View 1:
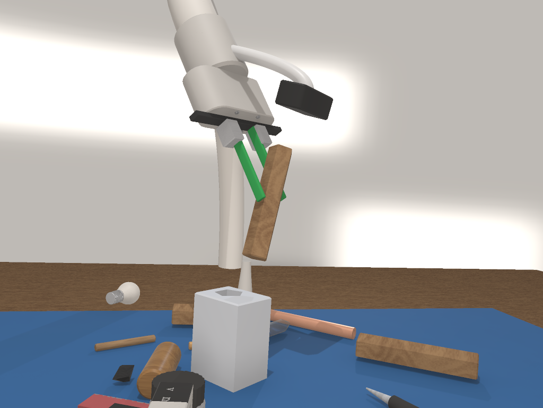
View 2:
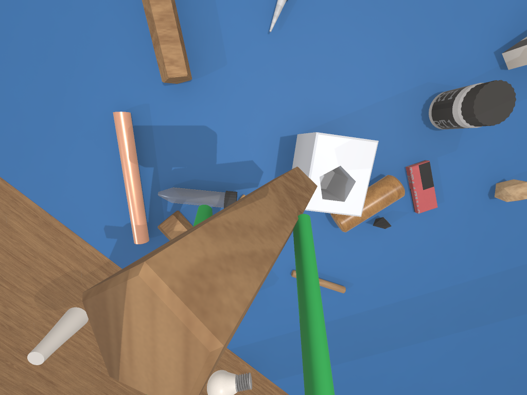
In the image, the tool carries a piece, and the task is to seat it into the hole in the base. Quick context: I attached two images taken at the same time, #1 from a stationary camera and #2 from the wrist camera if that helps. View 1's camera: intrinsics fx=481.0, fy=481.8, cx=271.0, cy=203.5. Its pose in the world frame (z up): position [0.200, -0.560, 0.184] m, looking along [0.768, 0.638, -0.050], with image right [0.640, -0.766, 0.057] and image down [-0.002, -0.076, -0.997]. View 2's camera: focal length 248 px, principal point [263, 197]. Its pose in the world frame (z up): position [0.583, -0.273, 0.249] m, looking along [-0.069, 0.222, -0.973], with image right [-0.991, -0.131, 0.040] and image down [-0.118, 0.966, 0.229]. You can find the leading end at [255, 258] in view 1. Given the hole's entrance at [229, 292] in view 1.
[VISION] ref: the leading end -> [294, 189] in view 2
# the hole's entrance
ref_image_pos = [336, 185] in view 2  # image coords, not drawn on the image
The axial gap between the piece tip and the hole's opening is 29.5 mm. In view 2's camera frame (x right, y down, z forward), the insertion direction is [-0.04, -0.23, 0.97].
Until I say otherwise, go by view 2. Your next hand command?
Swing the piece's rear end 20° to the right, pivoting on its leading end. Move the piece 35 mm to the right and 3 mm toward the bottom of the picture. Then guide it straight in.
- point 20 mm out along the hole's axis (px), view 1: [230, 271]
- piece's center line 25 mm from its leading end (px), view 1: [261, 233]
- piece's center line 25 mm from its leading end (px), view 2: [284, 199]
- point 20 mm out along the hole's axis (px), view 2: [346, 190]
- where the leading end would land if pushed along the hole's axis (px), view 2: [287, 180]
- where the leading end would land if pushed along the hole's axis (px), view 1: [253, 287]
